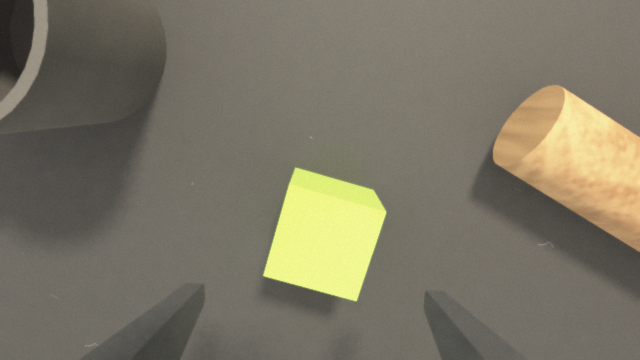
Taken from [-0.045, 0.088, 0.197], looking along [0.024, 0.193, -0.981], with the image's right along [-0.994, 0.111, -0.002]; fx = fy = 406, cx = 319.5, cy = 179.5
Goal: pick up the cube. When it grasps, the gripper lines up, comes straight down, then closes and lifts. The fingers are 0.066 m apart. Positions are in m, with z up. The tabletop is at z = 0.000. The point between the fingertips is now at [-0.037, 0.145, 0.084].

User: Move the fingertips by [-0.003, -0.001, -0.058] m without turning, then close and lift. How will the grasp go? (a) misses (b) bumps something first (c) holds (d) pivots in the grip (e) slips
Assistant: c

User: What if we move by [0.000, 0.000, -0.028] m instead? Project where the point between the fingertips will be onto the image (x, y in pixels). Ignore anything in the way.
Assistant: [315, 259]

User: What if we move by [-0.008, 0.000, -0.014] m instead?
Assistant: [339, 272]

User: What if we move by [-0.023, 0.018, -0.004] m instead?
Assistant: [392, 333]

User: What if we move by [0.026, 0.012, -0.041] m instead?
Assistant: [256, 280]

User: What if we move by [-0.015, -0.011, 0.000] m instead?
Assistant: [361, 256]

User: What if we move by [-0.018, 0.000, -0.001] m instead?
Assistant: [372, 288]

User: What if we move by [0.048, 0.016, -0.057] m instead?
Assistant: [213, 280]

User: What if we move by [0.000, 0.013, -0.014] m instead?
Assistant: [319, 309]
